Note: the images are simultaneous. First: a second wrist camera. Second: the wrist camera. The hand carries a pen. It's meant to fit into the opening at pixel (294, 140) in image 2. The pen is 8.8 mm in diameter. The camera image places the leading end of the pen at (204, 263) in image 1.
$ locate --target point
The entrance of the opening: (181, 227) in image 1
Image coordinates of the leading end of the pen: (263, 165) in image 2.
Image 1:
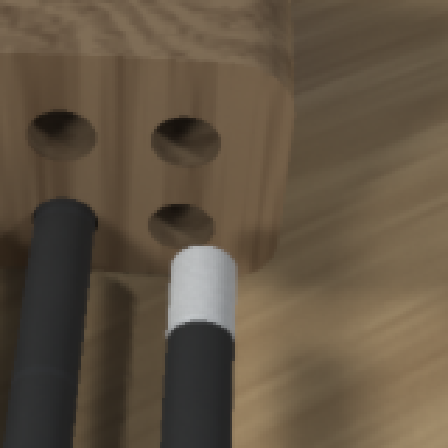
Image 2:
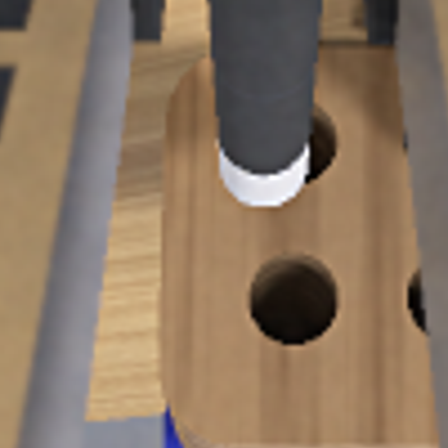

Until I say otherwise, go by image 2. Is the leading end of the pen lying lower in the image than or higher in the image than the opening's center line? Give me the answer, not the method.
Lower

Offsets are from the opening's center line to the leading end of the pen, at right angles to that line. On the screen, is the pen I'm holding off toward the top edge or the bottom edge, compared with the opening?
bottom

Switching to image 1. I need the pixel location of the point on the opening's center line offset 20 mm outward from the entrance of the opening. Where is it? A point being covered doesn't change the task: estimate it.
(176, 325)

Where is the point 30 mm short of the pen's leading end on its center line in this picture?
(196, 431)

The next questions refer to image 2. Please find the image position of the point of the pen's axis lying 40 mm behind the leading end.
(264, 57)

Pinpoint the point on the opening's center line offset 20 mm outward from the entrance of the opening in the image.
(297, 93)

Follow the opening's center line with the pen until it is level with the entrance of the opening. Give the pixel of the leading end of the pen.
(263, 192)

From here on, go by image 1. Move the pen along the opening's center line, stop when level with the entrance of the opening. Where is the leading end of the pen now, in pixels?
(206, 201)
